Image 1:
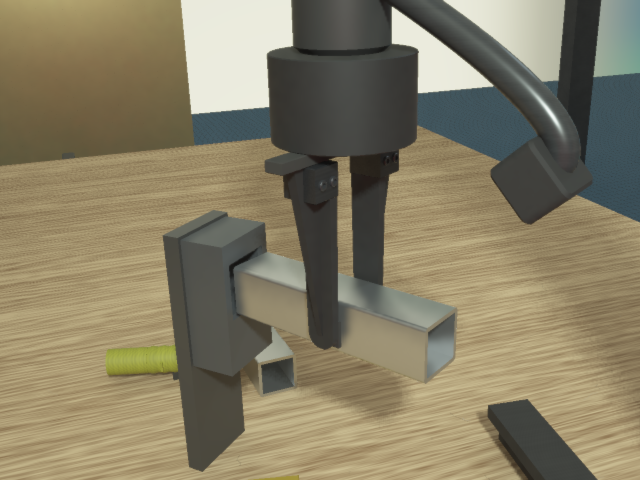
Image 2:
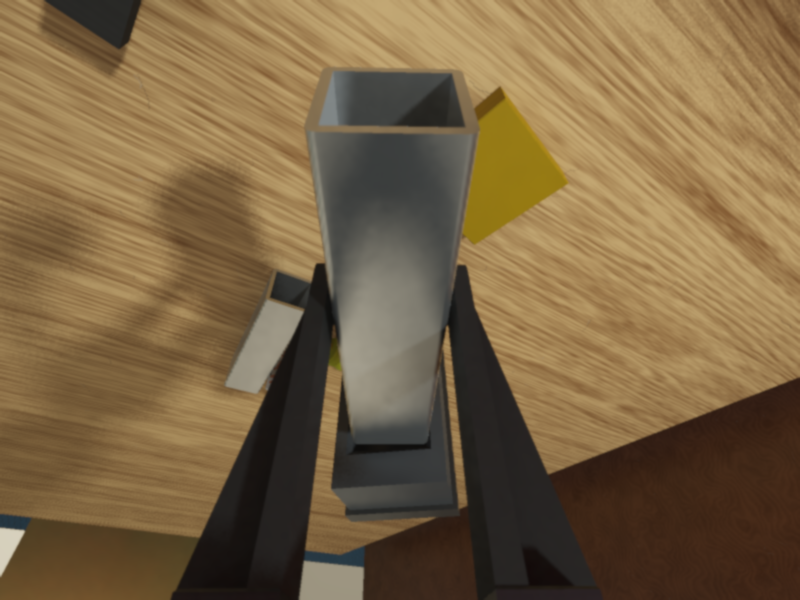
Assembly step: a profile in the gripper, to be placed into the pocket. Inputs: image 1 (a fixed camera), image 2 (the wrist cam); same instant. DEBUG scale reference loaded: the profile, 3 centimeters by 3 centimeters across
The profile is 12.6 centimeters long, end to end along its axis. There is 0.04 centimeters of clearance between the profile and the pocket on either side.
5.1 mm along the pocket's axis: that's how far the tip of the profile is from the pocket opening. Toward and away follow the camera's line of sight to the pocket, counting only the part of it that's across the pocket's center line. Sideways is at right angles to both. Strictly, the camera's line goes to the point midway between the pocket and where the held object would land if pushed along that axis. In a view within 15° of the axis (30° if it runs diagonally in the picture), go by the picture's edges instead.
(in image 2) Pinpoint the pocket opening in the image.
(388, 411)

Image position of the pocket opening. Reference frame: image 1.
(247, 282)

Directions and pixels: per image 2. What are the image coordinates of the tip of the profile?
(390, 408)

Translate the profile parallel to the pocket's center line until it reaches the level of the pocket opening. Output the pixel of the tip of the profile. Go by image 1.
(246, 281)

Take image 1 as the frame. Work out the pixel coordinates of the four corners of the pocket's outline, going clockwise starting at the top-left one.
(231, 267), (260, 249), (263, 295), (234, 316)

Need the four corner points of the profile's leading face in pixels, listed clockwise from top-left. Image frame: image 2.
(356, 377), (424, 377), (428, 444), (351, 443)

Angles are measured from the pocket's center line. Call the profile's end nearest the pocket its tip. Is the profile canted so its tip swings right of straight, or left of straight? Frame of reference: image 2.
Left

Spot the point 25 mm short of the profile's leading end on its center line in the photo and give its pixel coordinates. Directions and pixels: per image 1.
(285, 293)

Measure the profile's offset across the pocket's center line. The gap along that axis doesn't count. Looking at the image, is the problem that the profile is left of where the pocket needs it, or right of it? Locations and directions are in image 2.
It's right of it.

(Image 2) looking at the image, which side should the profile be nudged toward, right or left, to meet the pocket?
left

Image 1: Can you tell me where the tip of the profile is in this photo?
(253, 282)

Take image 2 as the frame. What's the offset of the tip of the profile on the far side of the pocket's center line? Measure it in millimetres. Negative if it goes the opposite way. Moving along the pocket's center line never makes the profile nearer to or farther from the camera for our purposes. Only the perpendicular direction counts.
-1.9

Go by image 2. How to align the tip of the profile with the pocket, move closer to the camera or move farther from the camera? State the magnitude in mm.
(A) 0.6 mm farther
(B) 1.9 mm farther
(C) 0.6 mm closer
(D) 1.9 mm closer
B

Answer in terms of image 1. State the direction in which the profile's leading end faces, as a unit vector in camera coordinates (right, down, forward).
[-0.78, -0.21, 0.60]

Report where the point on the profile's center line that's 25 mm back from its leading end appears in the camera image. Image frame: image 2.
(390, 377)

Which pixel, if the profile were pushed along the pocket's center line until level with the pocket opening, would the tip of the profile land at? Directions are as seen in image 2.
(392, 414)

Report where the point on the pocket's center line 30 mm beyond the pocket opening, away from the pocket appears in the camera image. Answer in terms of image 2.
(373, 375)

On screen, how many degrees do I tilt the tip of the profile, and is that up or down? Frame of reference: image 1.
5°, down
